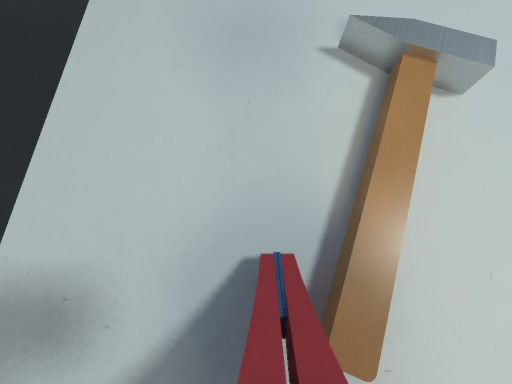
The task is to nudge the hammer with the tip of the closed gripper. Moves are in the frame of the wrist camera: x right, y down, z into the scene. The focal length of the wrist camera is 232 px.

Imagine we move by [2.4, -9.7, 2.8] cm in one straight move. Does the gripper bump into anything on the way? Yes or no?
No

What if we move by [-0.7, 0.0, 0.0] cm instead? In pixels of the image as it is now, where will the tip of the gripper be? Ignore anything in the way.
[262, 262]
